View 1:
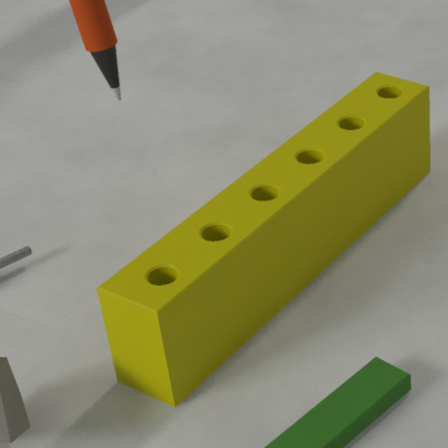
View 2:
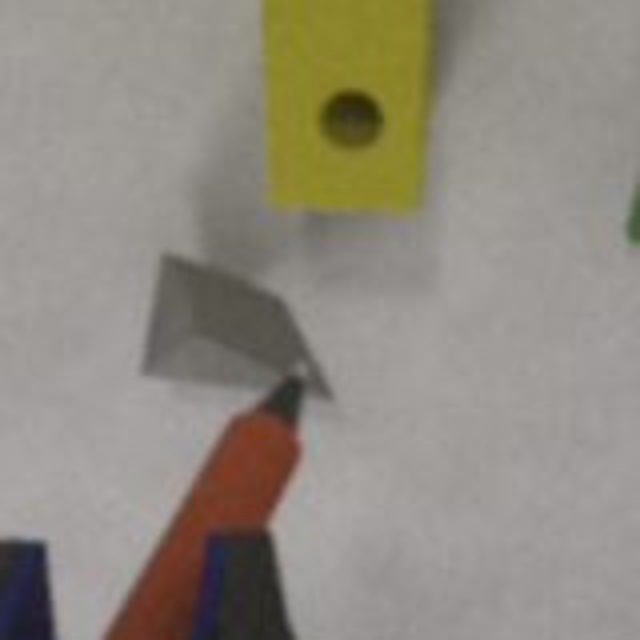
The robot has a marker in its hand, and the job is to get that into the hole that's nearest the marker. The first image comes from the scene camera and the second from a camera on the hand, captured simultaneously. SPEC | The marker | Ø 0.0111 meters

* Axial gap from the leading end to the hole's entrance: 78.9 mm
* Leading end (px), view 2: (304, 364)
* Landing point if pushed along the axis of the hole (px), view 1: (153, 279)

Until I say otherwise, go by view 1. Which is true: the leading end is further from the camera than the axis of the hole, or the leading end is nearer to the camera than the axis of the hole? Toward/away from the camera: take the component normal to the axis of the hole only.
Nearer

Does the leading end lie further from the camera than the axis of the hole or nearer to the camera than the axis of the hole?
Nearer
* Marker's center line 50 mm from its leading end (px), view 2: (184, 591)
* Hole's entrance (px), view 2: (352, 121)
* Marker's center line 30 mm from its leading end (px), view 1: (92, 18)
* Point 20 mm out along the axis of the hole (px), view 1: (154, 232)
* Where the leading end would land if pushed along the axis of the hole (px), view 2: (348, 142)
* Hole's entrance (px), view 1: (162, 274)
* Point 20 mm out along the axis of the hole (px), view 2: (343, 165)
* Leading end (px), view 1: (119, 99)
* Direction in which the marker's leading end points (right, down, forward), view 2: [0.27, -0.57, 0.77]

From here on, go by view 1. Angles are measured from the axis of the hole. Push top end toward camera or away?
toward

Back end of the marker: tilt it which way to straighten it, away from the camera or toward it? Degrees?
Toward the camera, 7°

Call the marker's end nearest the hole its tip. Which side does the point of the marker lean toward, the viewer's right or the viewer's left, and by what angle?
The viewer's right, 7°

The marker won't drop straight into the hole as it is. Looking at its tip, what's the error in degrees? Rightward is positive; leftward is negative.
+7°

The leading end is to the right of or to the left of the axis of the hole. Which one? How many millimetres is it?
Left, 3.6 mm
